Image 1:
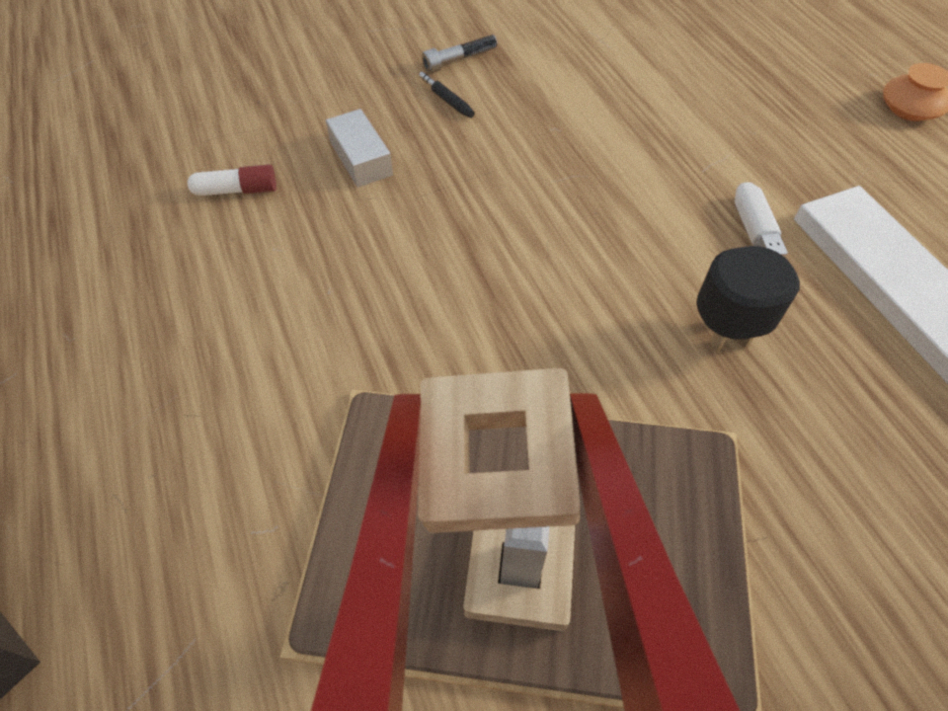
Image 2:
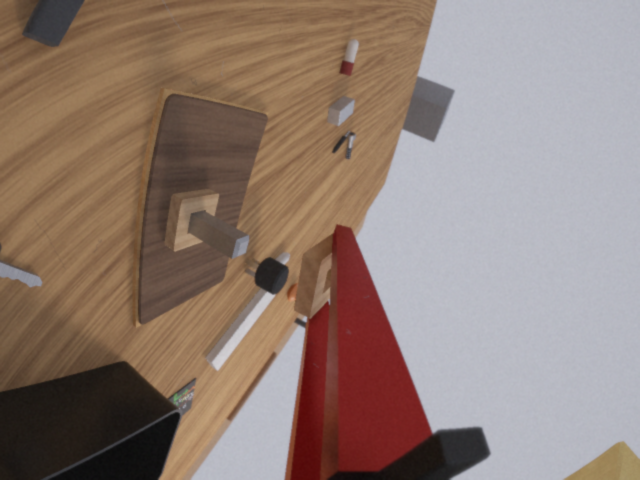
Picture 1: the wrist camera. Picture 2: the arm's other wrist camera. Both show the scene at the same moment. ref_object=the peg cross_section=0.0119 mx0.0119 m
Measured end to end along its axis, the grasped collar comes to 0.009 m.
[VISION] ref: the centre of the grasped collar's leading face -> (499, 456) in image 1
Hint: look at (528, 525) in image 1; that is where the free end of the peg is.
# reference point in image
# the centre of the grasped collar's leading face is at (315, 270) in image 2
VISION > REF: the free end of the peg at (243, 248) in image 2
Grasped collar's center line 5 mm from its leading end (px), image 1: (497, 448)
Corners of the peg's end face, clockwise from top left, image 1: (514, 509), (543, 513), (541, 541), (512, 537)
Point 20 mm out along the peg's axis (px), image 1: (533, 498)
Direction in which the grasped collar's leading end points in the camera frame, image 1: [0.12, 0.48, 0.87]
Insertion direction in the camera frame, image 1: [0.00, 0.55, 0.83]
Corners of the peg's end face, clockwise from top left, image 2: (240, 243), (248, 240), (245, 252), (237, 256)
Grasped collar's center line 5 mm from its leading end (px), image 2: (323, 273)
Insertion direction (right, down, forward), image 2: [-0.87, -0.43, 0.24]
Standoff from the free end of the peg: 42.5 mm
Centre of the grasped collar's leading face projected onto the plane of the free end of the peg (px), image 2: (246, 233)
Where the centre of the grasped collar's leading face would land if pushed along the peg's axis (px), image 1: (495, 522)

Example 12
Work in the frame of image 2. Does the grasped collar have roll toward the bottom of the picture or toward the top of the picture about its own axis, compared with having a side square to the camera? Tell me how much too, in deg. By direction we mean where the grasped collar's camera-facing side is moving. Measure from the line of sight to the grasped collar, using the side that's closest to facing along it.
Down, 34°

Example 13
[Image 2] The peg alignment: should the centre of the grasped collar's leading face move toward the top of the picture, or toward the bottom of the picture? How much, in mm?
Down, 7.9 mm

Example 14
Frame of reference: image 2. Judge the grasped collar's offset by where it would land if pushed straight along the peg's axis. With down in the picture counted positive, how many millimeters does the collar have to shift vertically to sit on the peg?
7.9 mm

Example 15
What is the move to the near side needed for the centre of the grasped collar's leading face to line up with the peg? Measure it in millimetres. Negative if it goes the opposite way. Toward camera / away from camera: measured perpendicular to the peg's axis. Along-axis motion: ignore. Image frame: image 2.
-4.6

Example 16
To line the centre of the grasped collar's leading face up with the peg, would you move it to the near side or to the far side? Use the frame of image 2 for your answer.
Far side

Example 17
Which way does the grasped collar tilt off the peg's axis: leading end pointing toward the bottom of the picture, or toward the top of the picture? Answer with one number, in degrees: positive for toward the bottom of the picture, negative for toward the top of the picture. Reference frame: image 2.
+3

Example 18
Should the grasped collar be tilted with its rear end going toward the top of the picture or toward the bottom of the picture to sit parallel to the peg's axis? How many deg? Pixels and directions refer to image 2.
Down, 3°

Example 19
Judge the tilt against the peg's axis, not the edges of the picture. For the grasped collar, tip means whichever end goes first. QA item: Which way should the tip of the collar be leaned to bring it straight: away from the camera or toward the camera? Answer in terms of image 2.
The tip should be leaned 8° toward the camera.

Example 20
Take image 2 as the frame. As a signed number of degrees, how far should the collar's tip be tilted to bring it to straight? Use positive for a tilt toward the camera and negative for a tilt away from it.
+8°

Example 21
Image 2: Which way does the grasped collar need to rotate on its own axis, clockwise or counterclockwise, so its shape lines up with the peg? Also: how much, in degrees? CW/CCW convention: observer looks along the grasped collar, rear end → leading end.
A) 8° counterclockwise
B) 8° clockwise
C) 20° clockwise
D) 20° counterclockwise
B
